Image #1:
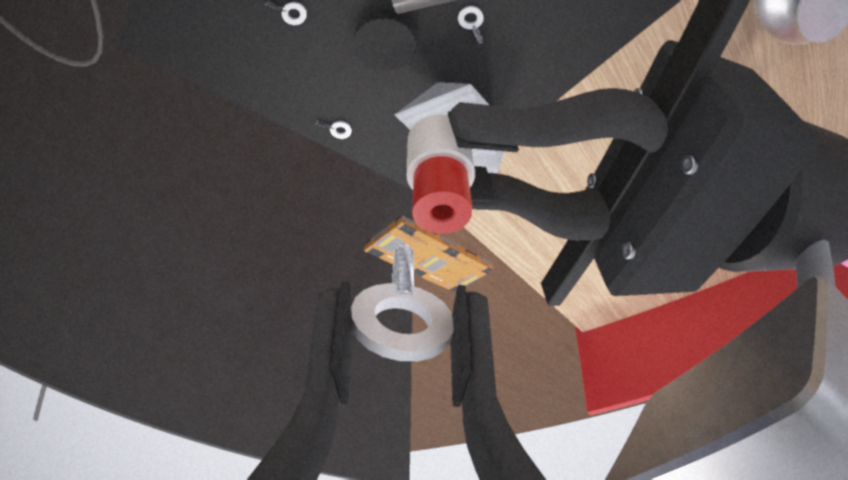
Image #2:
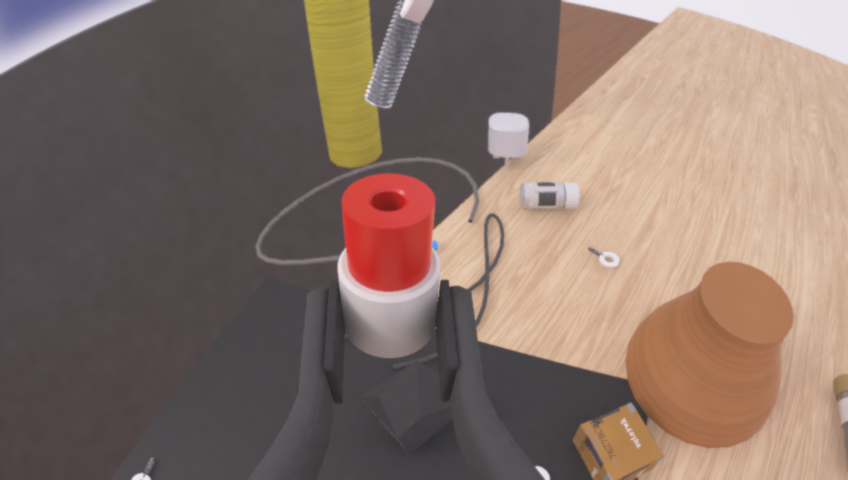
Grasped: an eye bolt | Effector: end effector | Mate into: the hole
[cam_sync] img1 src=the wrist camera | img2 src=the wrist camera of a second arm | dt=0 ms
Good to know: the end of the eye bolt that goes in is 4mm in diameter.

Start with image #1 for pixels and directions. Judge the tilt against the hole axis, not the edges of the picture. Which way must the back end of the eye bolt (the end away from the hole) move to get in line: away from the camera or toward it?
Away from the camera
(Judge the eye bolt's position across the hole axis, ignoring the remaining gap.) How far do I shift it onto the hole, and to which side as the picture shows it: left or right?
7.9 mm to the right
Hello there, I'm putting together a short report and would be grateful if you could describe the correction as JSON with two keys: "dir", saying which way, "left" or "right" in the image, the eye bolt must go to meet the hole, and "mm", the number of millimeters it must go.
{"dir": "right", "mm": 7.9}
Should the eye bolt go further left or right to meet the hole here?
right
